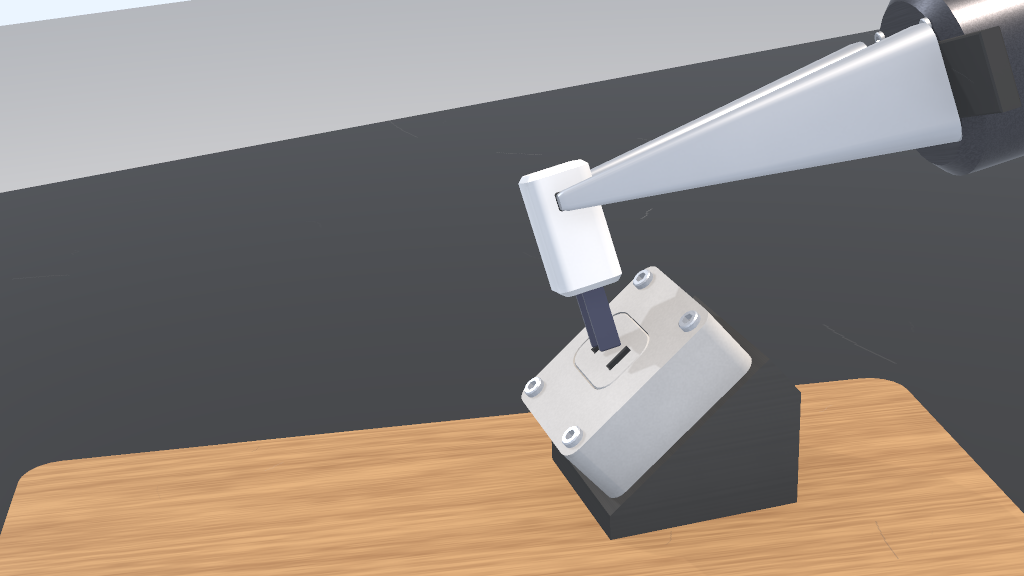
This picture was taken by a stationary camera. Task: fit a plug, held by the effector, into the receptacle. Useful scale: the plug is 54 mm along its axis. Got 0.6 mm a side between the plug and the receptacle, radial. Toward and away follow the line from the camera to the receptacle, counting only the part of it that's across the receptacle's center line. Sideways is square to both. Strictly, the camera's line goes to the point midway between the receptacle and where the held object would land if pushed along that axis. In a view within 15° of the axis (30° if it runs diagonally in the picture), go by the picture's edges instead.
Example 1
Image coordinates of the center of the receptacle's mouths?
(610, 349)

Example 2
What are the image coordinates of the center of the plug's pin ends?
(606, 346)

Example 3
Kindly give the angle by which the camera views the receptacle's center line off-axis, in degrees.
59

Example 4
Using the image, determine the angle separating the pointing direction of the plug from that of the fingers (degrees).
90

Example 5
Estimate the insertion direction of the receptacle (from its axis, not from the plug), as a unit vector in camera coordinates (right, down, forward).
[0.64, 0.62, 0.45]

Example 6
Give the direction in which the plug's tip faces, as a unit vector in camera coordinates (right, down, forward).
[0.30, 0.95, 0.09]

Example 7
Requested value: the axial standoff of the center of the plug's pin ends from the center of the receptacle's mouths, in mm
3.6

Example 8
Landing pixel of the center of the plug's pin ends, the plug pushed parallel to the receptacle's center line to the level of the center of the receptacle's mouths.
(614, 354)

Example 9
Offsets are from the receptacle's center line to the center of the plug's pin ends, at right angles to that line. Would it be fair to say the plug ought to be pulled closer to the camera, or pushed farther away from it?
pushed

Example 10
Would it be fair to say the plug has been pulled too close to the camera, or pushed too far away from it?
pulled

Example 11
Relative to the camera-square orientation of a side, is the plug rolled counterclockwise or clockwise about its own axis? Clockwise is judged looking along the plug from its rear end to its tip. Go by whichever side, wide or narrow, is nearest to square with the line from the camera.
counterclockwise

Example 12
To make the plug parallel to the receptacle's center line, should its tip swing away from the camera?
yes

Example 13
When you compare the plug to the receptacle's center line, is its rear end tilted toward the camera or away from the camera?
away

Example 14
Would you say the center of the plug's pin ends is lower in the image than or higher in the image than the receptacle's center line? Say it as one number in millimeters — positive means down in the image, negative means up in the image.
0.1

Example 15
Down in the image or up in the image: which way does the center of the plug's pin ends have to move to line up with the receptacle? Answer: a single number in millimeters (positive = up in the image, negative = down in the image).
0.1

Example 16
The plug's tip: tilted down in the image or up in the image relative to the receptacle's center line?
down
